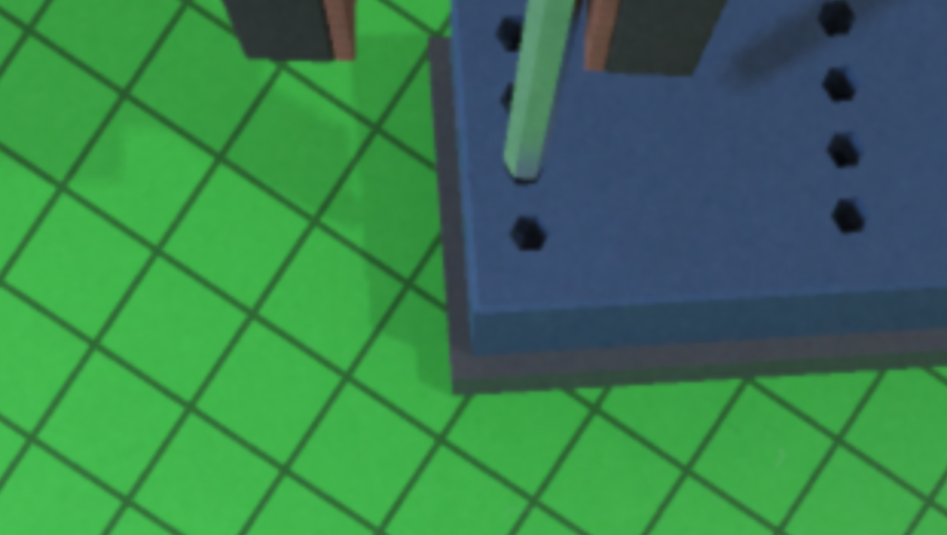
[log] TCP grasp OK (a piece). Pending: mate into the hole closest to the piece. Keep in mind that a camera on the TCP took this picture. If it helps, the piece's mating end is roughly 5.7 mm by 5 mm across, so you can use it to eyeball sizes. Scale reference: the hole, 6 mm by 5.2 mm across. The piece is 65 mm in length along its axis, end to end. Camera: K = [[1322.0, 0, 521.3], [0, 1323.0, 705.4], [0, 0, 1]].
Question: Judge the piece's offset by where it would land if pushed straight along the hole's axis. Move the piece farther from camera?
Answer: No
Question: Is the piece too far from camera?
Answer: Yes
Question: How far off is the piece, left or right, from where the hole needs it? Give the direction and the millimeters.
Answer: 2 mm left
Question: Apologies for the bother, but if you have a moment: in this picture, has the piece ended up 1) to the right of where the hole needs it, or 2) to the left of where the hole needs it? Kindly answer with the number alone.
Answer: 2
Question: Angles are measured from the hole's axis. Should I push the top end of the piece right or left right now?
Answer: Left
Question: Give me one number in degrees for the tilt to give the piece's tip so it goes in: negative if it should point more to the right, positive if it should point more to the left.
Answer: -2°
